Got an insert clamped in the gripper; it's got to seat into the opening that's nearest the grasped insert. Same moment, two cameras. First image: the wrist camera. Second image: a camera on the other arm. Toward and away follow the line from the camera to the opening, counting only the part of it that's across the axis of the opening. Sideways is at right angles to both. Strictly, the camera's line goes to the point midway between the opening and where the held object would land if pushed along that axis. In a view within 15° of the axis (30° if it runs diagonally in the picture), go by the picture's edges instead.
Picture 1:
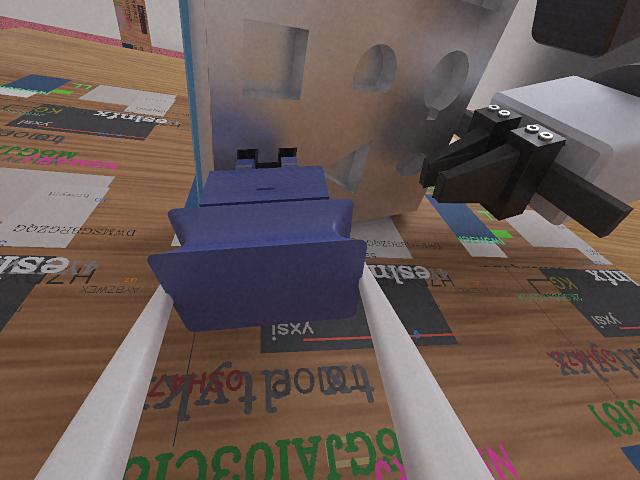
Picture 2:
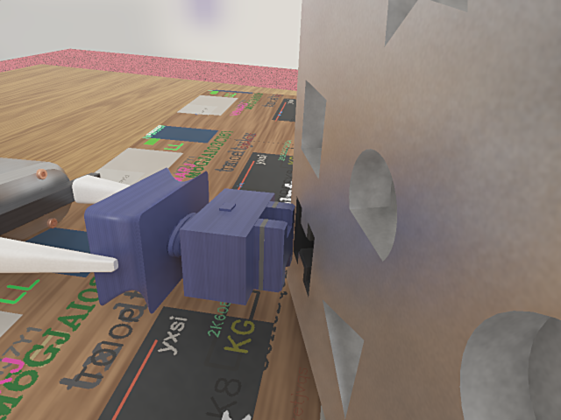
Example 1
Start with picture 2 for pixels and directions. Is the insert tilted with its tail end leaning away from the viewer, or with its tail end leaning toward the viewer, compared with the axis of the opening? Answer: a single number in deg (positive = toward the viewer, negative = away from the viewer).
-18
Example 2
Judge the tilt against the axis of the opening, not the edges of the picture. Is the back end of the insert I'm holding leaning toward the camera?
No.
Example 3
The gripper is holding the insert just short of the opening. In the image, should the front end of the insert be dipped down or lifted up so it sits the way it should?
up
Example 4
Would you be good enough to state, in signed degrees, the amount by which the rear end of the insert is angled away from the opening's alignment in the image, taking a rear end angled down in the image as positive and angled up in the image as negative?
-12°
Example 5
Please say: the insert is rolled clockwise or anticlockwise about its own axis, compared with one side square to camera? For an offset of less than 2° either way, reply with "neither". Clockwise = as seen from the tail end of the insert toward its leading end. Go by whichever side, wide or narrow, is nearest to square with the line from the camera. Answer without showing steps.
Clockwise
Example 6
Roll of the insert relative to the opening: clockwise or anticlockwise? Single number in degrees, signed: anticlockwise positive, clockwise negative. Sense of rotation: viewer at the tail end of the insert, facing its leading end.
11
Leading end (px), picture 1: (270, 182)
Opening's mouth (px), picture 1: (266, 176)
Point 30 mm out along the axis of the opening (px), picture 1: (292, 213)
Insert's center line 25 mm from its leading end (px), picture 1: (269, 216)
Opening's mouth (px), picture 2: (302, 245)
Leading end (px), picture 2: (288, 246)
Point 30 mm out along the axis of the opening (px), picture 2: (222, 252)
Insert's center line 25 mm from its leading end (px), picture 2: (225, 238)
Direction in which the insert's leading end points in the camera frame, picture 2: [0.98, 0.10, -0.16]
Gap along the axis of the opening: 5 mm
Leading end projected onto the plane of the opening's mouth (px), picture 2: (302, 244)
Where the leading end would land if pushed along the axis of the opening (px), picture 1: (266, 176)
